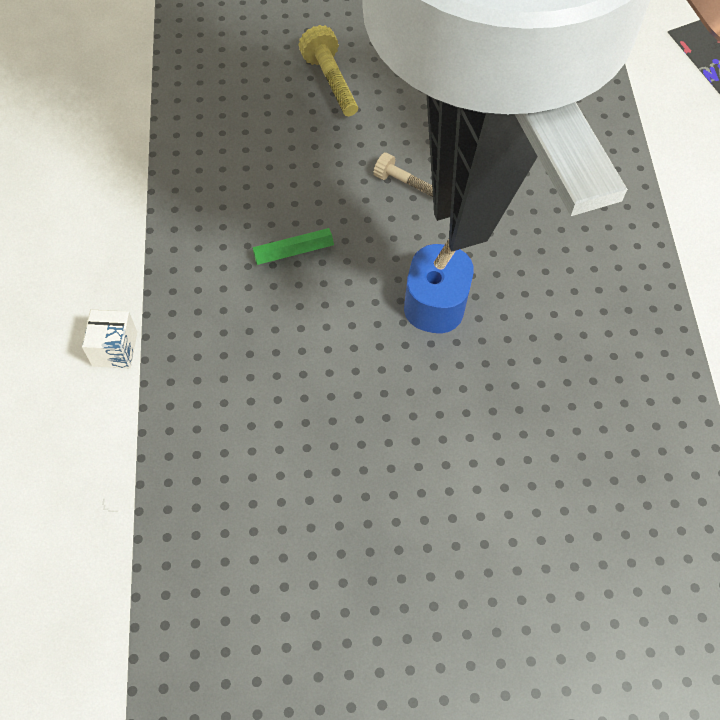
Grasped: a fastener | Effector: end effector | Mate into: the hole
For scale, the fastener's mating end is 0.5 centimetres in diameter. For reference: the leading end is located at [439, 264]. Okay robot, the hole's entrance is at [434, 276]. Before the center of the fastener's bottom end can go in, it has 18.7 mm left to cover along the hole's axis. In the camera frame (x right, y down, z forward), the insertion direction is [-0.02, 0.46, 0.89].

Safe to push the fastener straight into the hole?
No. Swing the fastener's upper end 17.1° left and 11.5° closer to the camera, pivoting on its leading end. Move the fastener 1.1 mm left and 6.5 mm farther from the camera. Then guide it straight in.
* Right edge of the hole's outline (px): [442, 277]
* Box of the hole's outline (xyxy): [426, 269, 442, 282]
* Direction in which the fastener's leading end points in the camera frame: [-0.34, 0.54, 0.77]
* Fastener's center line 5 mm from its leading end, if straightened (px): [440, 258]
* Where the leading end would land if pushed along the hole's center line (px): [434, 289]
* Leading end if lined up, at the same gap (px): [438, 251]
